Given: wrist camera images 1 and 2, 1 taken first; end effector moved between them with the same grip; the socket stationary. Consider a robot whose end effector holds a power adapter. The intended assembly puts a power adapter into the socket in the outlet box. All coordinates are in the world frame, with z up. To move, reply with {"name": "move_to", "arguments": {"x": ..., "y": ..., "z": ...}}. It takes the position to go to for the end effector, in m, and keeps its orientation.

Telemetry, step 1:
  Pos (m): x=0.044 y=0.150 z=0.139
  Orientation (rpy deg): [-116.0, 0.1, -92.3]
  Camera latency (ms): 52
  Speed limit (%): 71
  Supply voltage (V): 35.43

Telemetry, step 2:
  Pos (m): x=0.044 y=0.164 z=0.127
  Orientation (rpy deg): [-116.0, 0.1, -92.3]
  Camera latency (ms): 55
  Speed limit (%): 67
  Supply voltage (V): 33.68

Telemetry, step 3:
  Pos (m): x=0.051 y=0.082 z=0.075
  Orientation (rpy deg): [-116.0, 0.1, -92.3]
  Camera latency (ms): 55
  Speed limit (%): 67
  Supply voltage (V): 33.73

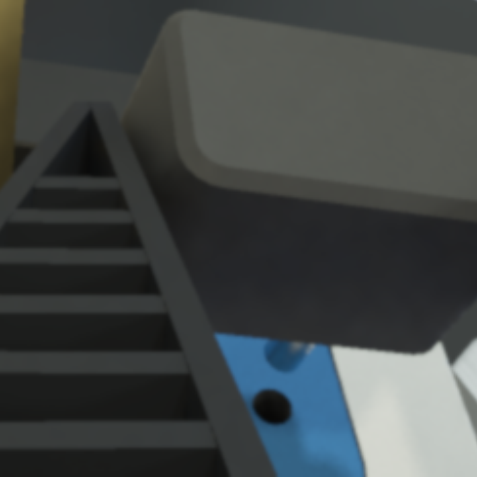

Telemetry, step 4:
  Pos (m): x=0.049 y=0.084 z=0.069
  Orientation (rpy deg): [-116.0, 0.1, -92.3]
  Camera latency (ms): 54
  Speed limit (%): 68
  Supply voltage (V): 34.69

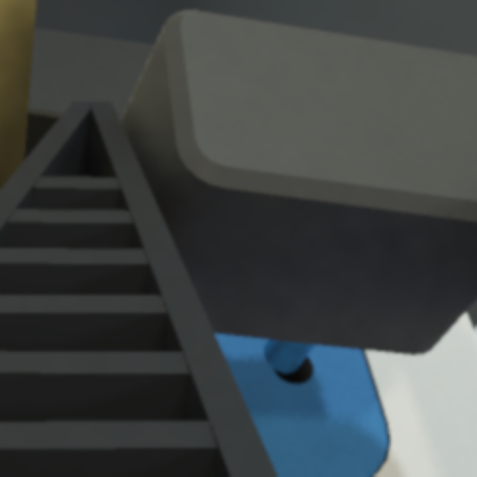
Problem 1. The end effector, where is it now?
x=0.049 y=0.084 z=0.069
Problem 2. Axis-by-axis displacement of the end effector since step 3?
x=-0.002 y=0.002 z=-0.006
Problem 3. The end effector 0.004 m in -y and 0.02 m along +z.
{"name": "move_to", "arguments": {"x": 0.049, "y": 0.080, "z": 0.089}}
